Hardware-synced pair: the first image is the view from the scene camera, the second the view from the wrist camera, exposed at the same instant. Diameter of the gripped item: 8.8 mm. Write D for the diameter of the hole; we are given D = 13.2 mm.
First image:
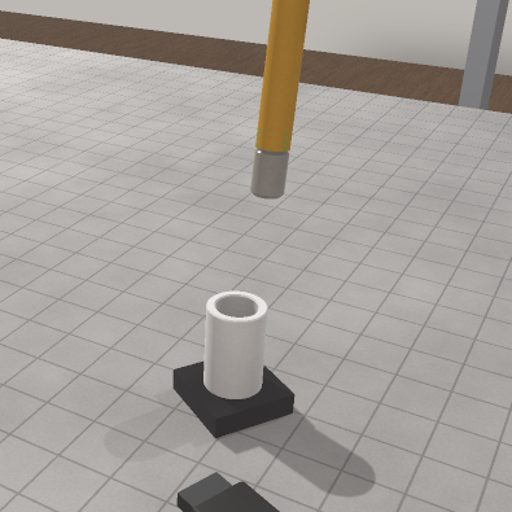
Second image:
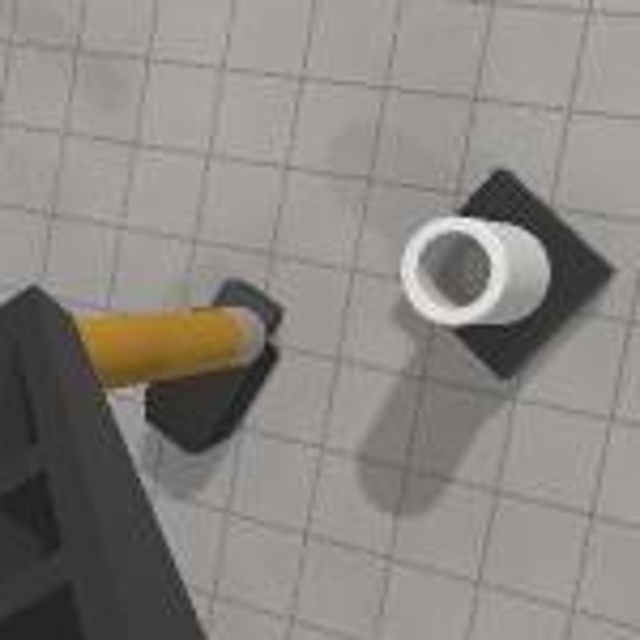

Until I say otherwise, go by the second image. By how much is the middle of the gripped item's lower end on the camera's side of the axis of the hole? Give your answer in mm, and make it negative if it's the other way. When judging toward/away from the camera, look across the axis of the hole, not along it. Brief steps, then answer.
The second image: leading end at (240, 335), hole at (451, 271)
The first image: leading end at (266, 195), hole at (237, 305)
Let g be the gap along the axis, d the offset away from the second image's camera, and s the offset downward in the second image
s ≈ 10.6 mm
In the second image it looks 30.9 mm out along the axis: 0.31 g + 0.95 d - 0.06 s = 30.9
In the first image it looks 28.7 mm out along the axis: 0.86 g - 0.49 d - 0.12 s = 28.7
Solving: g = 45.3 mm, d = 18.4 mm
Answer: -18.4
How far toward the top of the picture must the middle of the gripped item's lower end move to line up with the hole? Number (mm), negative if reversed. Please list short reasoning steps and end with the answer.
Leading end at (240, 335), hole at (451, 271)
Gap along the axis ≈ 45.2 mm
Pushed straight in, it lands at (350, 331)
Its miss has a component of 60.3 px toward the bottom of the picture
Scale that way ≈ 5.7 px/mm
Offset = 60.3 / 5.7 = 10.6 mm
Answer: +10.6
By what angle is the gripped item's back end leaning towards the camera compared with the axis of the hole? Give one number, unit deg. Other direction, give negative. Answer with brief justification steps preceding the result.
If it were straight, the gripped item would be seen about 26° from end-on
It's seen about 17° from end-on
Its back end leans 26 - 17 = 9° nearer to the camera, so its leading end points further from the camera
Answer: +9
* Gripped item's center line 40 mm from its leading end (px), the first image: (286, 35)
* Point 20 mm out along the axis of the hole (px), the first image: (240, 246)
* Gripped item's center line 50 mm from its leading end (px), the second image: (120, 351)
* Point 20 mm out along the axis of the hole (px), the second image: (412, 268)
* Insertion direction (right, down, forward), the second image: [0.50, -0.02, 0.86]
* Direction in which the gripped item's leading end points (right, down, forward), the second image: [0.36, -0.04, 0.93]
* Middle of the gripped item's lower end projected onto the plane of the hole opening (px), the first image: (255, 343)
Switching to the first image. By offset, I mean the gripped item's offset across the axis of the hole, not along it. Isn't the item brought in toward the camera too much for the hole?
Yes
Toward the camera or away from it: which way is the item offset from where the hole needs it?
Toward
